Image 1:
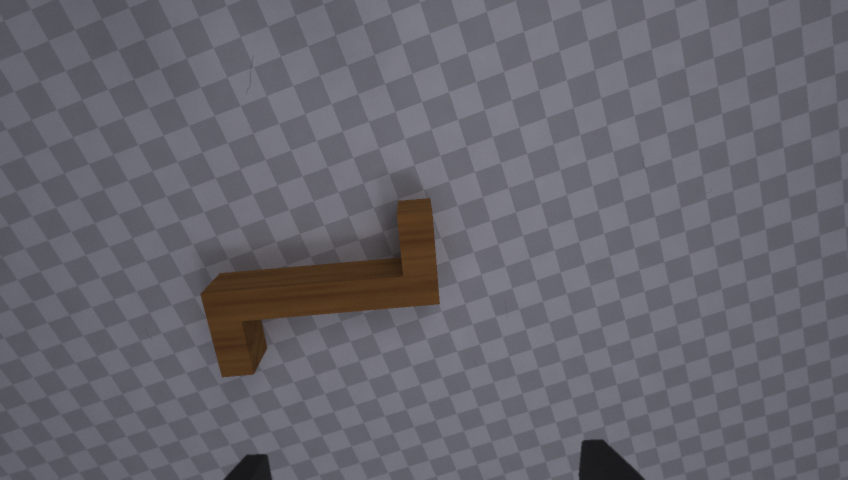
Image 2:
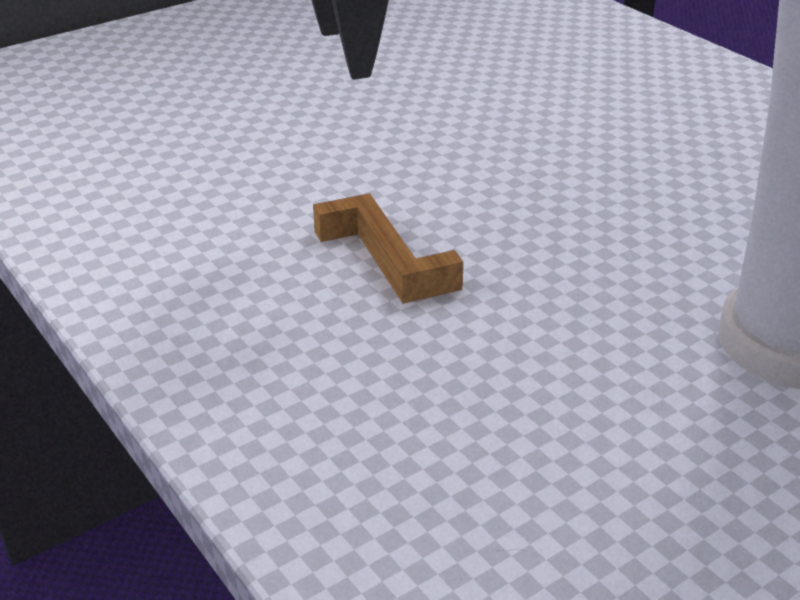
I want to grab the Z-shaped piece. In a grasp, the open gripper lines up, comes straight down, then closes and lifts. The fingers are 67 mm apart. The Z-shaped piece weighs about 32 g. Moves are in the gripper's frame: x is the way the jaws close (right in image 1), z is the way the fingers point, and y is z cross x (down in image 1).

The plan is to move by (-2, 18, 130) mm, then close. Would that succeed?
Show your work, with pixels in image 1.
Open fingertips: (345, 290) and (485, 285)
Their height above the table: 3 mm
Way in: a finger hits the Z-shaped piece at (340, 312).
Answer: No

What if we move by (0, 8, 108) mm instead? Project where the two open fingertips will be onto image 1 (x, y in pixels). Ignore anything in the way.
(341, 291) and (497, 285)

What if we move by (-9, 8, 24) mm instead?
(265, 429) and (515, 418)

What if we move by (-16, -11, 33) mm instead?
(239, 349) and (486, 339)

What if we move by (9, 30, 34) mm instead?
(344, 460) and (566, 450)

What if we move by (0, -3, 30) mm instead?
(299, 376) and (544, 366)

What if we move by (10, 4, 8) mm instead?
(325, 454) and (610, 442)

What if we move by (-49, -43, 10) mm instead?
(16, 276) and (344, 264)
